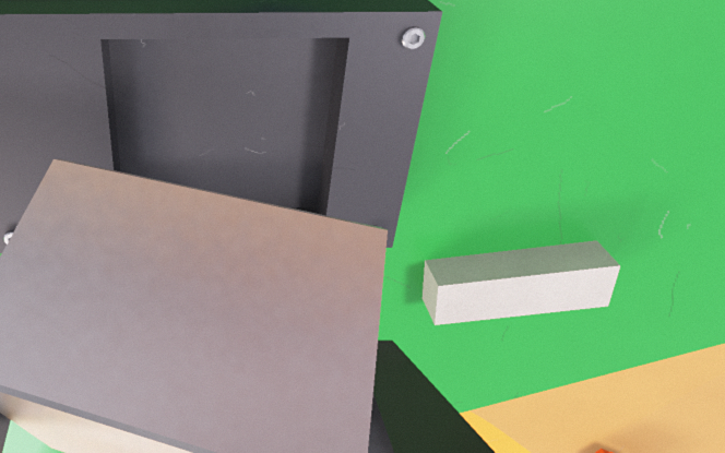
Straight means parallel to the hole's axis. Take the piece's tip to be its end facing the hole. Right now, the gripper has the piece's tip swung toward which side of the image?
Right

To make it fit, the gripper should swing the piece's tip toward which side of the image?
Left

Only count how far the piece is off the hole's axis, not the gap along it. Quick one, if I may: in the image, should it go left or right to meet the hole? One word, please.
right

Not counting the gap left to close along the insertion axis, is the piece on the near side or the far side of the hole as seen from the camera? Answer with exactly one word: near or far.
far

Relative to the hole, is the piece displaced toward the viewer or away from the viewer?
Away from the viewer

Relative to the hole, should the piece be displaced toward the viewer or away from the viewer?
Toward the viewer

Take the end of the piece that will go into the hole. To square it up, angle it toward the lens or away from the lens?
Away from the lens
